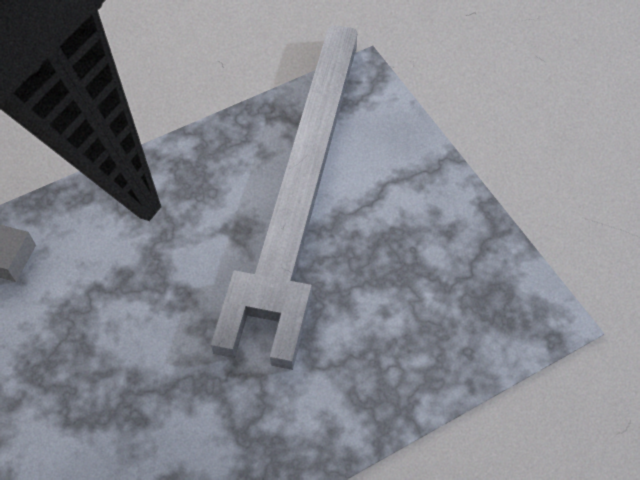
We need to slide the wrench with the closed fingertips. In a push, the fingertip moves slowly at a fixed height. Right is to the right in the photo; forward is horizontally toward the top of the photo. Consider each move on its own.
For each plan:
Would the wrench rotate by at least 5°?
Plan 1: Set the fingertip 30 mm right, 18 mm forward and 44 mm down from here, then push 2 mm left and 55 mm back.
No.
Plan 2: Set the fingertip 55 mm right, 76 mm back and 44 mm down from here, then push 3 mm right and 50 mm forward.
No.
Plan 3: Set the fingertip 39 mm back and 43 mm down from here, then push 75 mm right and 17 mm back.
Yes.
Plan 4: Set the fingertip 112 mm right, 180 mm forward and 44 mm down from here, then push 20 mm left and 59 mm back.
No.
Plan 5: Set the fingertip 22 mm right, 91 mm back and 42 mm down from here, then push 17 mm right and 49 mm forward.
No.
